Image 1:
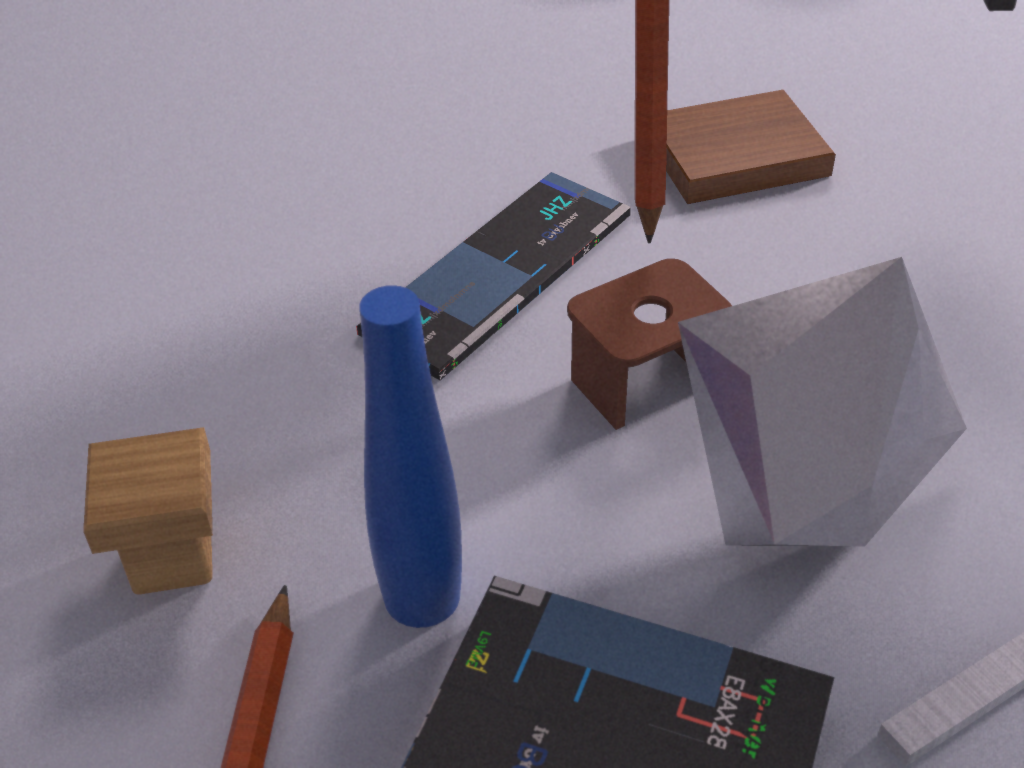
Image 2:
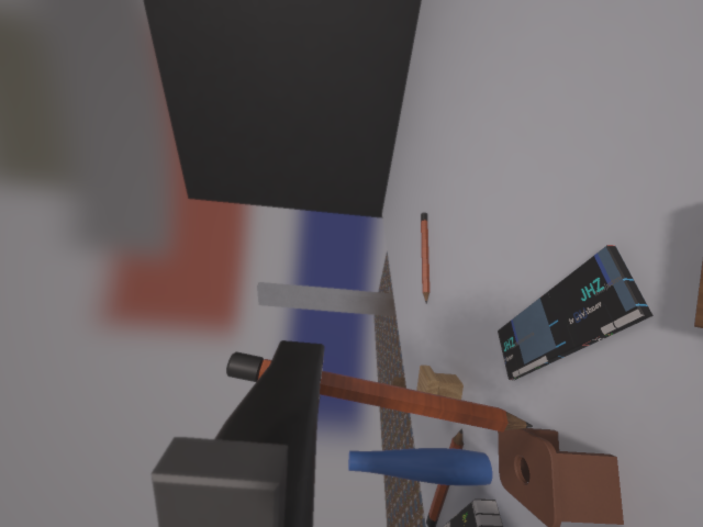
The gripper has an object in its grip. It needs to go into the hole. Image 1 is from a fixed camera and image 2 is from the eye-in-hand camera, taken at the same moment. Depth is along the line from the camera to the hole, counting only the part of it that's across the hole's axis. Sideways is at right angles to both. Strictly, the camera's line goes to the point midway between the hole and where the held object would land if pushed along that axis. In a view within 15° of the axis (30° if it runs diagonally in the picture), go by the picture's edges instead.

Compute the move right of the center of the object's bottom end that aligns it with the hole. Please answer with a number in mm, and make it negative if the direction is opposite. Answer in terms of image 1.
2.1

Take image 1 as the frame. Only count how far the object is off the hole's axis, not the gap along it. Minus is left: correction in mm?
2.1 mm

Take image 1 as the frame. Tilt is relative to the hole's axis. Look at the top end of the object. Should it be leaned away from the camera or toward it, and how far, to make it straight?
Toward the camera, 7 degrees

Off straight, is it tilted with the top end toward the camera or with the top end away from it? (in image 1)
Top away

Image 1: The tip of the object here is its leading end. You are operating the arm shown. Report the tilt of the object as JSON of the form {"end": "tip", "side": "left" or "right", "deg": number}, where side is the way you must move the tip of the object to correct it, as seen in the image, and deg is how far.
{"end": "tip", "side": "left", "deg": 3}

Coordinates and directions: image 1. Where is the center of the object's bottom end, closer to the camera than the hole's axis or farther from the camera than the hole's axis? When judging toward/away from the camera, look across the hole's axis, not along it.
farther

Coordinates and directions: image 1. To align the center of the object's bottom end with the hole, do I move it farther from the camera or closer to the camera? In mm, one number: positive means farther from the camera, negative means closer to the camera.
-24.7
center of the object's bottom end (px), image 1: (649, 242)
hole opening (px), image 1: (652, 309)
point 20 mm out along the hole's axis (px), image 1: (656, 251)
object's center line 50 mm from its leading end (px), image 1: (651, 76)
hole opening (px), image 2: (521, 469)
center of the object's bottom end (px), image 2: (531, 426)
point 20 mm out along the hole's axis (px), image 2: (477, 467)
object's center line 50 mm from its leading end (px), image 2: (414, 401)
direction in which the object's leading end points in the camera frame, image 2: [0.97, 0.23, 0.06]
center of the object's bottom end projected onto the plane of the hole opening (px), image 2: (539, 426)
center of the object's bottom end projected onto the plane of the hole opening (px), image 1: (648, 251)

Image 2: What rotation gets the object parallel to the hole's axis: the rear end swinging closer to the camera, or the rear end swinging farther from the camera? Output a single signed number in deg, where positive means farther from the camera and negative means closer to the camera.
4

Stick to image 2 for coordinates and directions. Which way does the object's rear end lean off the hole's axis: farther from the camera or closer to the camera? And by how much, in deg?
closer, 4 deg

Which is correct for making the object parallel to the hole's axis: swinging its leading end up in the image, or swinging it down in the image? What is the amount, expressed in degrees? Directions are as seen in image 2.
up, 7 deg

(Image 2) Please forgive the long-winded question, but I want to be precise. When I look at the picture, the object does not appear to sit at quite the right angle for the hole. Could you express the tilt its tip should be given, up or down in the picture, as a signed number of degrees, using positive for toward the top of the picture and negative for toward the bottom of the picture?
+7°
